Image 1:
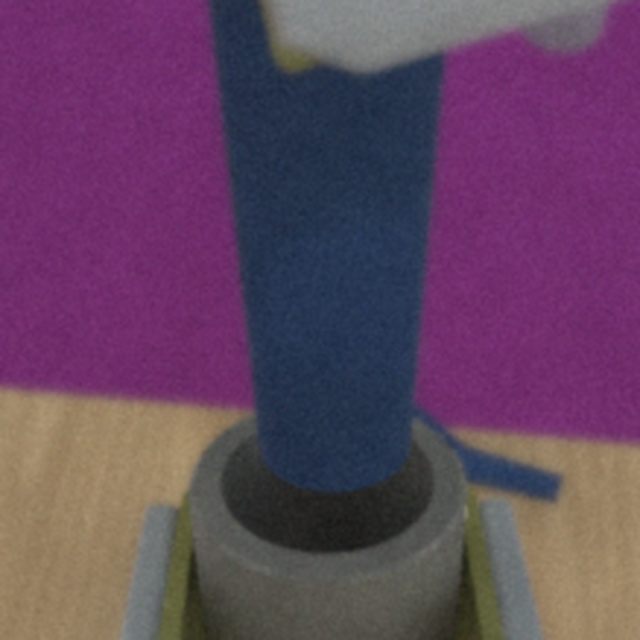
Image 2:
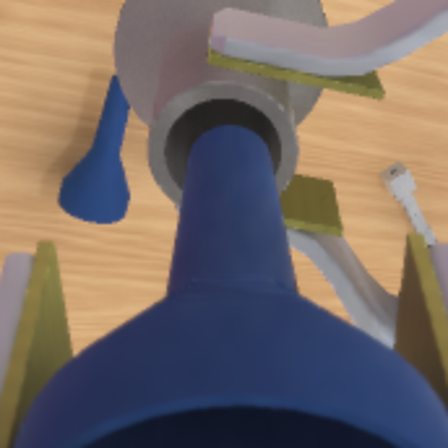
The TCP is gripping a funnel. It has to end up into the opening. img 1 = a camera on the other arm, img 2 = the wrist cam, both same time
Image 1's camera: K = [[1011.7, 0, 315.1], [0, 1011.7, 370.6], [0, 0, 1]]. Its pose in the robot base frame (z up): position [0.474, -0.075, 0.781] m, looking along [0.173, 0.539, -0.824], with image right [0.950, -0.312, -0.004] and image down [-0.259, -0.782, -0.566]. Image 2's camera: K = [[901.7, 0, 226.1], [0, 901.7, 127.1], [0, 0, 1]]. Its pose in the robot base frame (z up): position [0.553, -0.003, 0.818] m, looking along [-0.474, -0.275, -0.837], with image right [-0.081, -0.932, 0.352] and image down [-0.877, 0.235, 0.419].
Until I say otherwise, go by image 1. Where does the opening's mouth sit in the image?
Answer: [327, 477]

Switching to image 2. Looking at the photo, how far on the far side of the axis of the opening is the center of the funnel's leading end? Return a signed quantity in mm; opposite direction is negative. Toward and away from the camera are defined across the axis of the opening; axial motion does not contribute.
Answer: -0.4

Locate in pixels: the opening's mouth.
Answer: [223, 153]

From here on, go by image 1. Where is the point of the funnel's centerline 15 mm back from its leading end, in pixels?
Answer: [332, 271]

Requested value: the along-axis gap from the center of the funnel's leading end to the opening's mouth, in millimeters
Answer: 4.3

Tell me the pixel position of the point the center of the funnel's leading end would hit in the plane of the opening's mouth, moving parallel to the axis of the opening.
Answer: [335, 483]

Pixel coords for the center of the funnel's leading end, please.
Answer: [334, 441]

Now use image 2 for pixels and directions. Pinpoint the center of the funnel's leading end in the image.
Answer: [229, 163]

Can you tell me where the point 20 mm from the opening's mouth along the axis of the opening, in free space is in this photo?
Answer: [223, 219]

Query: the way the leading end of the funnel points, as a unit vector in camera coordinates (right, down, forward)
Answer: [-0.01, -0.39, 0.92]

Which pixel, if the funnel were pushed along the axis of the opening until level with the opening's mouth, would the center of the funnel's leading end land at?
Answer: [229, 150]

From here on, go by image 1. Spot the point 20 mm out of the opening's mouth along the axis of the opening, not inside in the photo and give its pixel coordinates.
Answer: [323, 257]

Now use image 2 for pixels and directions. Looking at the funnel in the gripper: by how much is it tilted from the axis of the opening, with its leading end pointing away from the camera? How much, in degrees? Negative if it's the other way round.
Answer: 0

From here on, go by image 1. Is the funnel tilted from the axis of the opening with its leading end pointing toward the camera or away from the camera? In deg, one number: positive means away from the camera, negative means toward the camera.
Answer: 0

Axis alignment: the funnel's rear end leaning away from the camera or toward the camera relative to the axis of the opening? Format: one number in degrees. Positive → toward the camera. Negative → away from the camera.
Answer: 0
